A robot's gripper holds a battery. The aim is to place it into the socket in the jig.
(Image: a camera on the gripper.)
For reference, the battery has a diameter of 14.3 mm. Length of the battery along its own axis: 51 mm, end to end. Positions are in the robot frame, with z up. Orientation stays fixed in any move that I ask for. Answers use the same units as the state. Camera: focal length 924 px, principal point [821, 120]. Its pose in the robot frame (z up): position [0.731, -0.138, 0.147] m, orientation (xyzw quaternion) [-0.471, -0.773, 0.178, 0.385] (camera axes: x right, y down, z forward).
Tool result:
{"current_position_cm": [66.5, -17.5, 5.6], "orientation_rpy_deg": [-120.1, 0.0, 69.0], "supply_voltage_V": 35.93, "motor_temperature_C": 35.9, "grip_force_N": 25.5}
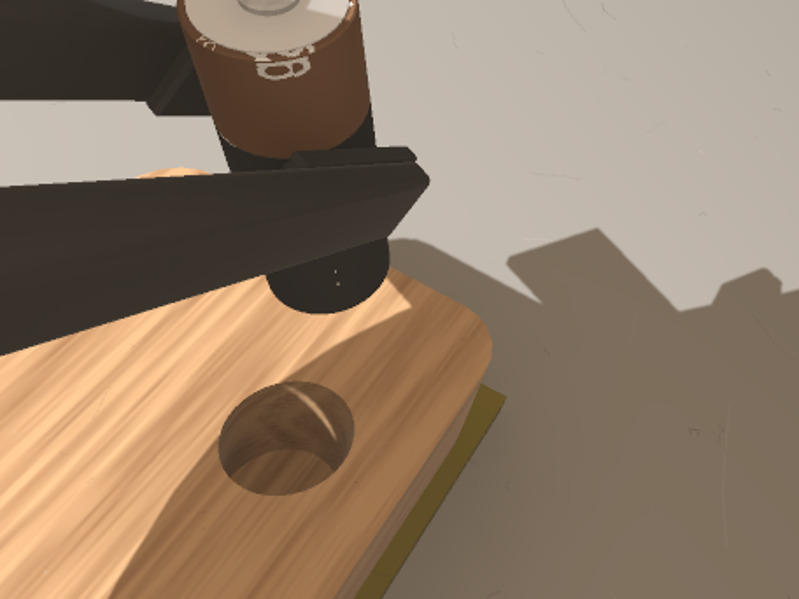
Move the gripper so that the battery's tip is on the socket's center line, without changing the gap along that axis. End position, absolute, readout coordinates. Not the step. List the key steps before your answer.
Now at [66.5, -17.5, 5.6]
Move by [1.0, 0.4, 0.0]
x: 66.5 + 1.0 = 67.5
y: -17.5 + 0.4 = -17.1
z: 5.6 + 0.0 = 5.6
Answer: [67.5, -17.1, 5.6]
